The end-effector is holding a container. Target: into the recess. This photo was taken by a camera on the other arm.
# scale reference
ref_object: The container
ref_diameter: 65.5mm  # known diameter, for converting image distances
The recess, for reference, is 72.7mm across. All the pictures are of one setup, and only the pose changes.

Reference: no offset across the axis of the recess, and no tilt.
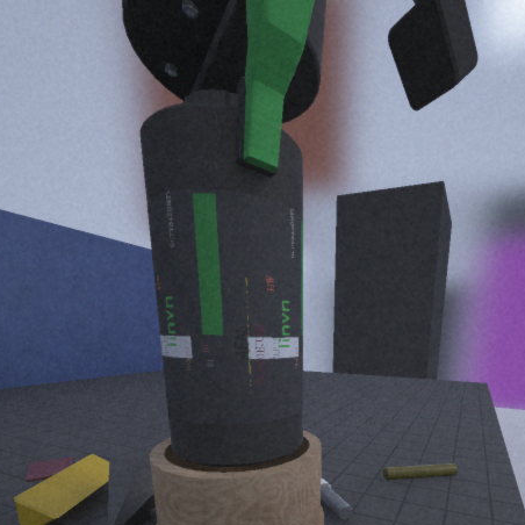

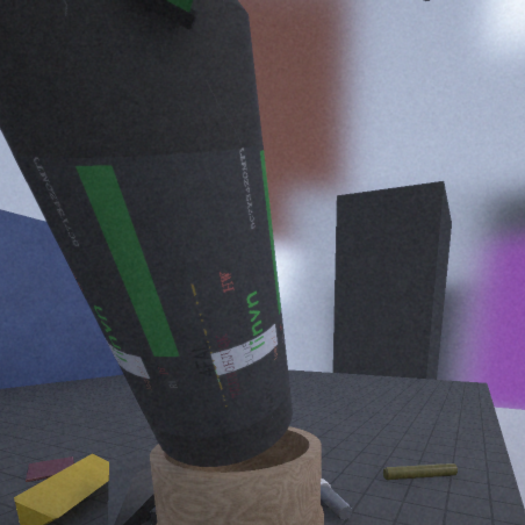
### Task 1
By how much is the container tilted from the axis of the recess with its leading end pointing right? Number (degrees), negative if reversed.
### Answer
9
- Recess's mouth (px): (240, 444)

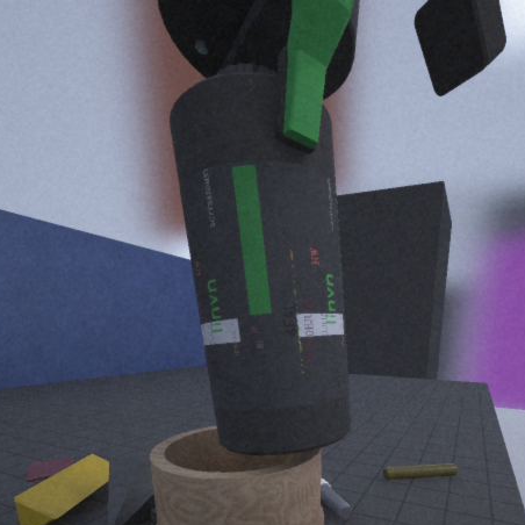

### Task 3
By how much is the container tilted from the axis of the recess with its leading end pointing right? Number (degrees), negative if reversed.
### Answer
5
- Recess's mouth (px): (240, 444)

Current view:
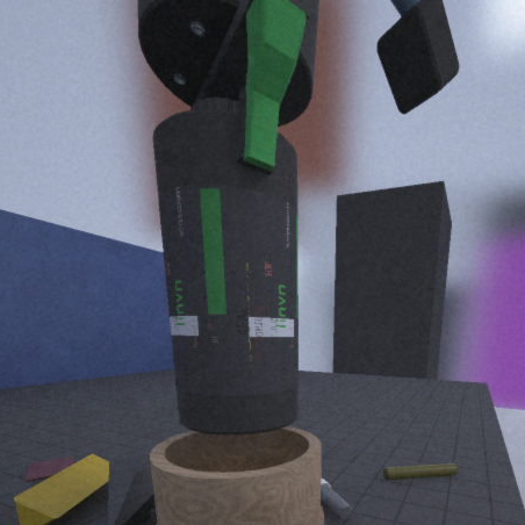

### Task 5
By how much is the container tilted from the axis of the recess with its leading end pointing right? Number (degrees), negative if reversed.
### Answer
0
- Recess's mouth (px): (240, 444)

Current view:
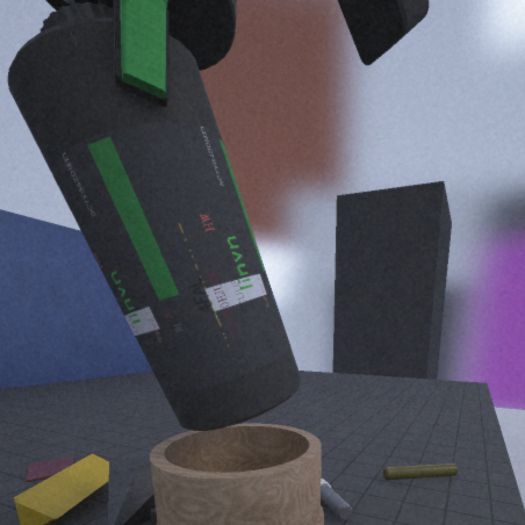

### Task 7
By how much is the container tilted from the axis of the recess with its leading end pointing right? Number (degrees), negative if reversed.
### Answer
19
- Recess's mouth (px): (240, 444)

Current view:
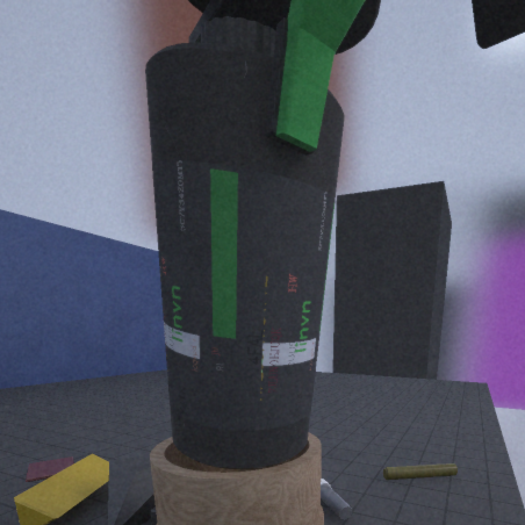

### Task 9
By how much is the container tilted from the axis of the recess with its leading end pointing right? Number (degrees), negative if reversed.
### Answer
-3
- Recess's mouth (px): (240, 444)

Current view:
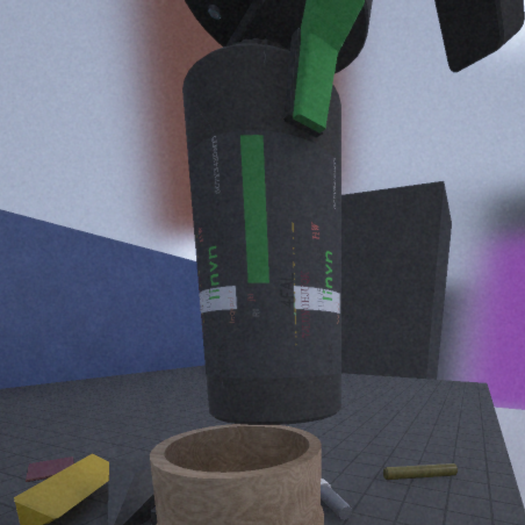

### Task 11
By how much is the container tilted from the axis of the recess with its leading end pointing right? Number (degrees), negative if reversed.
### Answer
1
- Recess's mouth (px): (240, 444)

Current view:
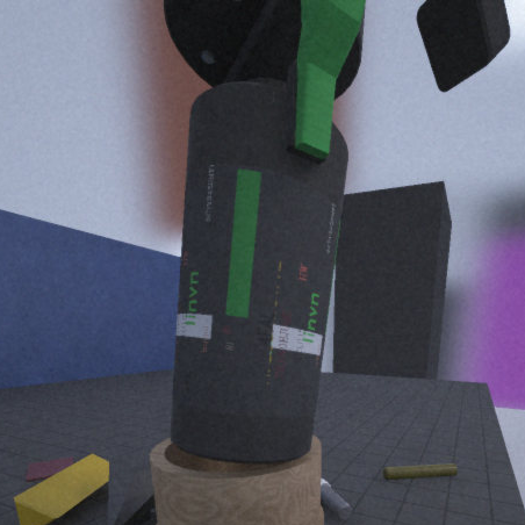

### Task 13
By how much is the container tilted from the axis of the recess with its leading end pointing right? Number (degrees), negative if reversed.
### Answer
-8
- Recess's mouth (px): (240, 444)
